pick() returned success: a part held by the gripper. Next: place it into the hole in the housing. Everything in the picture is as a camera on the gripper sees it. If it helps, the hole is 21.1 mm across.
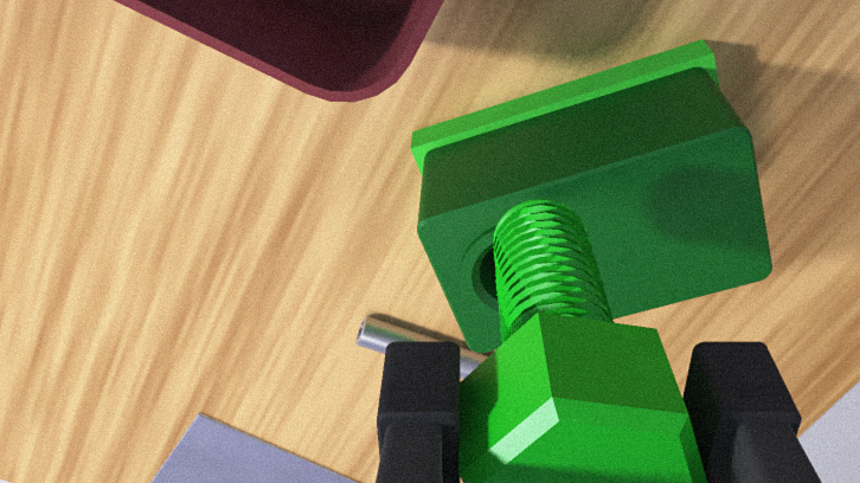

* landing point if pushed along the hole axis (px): (531, 183)
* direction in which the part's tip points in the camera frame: [-0.02, -0.53, 0.85]
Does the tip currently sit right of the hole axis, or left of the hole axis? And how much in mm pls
5.2 mm right
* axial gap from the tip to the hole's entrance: 23.5 mm
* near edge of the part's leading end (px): (535, 200)
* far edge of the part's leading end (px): (543, 273)
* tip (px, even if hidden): (539, 237)
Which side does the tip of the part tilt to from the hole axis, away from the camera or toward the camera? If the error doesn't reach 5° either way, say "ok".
ok
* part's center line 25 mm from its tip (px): (553, 308)
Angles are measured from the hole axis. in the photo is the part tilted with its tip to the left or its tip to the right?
left
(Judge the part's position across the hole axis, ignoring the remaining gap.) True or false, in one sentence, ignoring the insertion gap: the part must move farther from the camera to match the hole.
True, it must move farther from the camera.
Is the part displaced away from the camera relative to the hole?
No
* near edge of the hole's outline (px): (516, 242)
